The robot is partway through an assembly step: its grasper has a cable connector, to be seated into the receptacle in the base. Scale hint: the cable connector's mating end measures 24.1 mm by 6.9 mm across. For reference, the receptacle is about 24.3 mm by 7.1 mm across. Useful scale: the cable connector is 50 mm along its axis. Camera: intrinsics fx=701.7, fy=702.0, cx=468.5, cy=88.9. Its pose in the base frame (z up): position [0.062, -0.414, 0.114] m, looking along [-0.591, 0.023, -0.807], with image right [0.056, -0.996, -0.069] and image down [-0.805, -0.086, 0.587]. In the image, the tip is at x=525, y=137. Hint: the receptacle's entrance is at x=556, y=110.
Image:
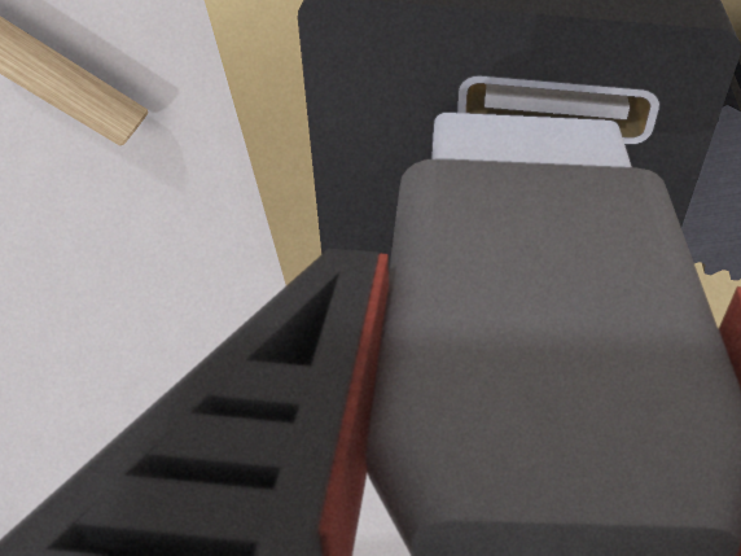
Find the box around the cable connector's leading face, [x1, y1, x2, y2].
[433, 111, 617, 161]

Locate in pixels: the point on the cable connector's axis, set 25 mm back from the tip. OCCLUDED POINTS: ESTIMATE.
x=542, y=282

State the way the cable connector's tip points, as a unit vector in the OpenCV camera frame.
[0.00, -0.53, 0.85]

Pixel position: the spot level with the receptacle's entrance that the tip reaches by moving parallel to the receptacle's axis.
x=525, y=120

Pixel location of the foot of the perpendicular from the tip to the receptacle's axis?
x=557, y=127

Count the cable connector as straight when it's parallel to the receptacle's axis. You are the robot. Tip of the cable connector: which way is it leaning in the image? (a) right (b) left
b

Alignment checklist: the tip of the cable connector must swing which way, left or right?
right

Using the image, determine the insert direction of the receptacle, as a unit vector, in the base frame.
[0.00, 0.00, -1.00]

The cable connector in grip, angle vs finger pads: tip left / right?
left

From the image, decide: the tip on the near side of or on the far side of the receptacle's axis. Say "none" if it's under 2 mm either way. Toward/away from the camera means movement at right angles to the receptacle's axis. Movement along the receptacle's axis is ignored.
none

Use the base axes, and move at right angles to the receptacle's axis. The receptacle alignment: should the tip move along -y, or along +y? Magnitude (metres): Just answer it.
0.004 m -y

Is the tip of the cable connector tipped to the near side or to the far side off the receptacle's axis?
far side

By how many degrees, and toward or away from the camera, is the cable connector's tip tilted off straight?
3.7 degrees, away from the camera.

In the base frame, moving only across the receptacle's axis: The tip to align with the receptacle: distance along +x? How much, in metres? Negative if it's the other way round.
+0.002

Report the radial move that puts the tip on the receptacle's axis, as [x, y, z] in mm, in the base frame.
[2.1, -3.9, 0.0]
